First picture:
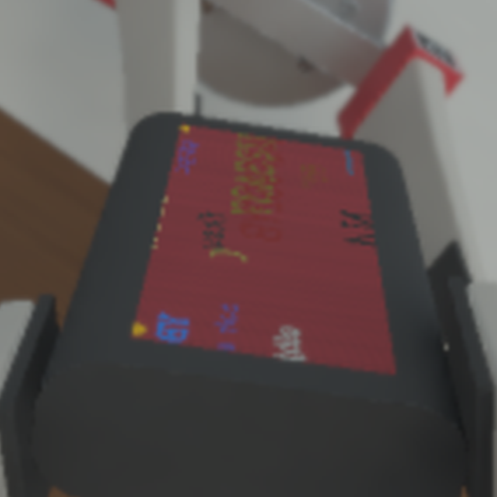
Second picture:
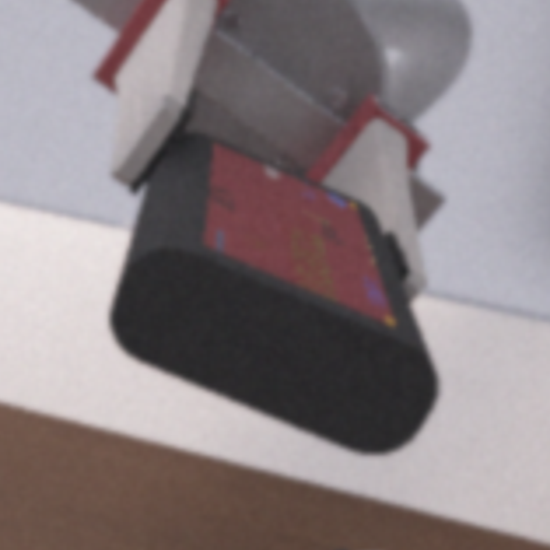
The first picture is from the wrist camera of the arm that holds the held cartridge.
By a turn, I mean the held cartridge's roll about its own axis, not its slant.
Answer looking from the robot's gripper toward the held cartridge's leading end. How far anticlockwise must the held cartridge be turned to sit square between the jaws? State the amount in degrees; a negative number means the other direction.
+12
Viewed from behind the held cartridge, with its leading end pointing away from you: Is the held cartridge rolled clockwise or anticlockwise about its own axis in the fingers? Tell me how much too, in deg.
12 degrees clockwise
